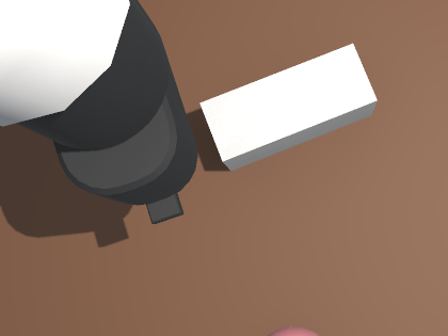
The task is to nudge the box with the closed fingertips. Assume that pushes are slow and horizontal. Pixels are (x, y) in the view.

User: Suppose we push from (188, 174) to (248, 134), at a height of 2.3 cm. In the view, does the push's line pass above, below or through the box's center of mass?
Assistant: Through it

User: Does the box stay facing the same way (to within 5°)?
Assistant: Yes
